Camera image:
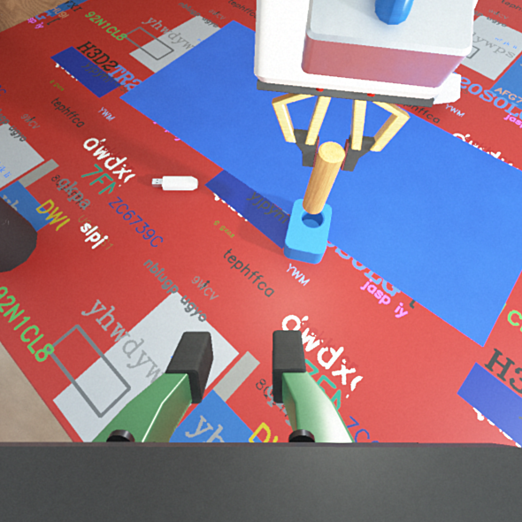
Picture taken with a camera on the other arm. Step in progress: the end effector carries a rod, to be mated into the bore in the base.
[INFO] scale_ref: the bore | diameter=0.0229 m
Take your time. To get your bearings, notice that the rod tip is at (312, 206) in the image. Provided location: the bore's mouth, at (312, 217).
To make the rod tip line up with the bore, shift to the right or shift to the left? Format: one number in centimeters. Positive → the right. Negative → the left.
0.34

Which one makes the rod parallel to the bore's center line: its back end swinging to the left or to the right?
left

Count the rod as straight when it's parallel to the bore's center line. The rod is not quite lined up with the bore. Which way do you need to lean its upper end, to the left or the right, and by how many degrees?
To the left, 3°

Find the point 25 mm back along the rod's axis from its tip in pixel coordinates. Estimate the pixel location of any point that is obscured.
(317, 190)

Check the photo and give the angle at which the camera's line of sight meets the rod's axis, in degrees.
35 deg

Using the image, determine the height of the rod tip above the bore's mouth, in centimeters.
2.04 cm

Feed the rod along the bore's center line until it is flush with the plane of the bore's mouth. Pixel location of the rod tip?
(309, 217)
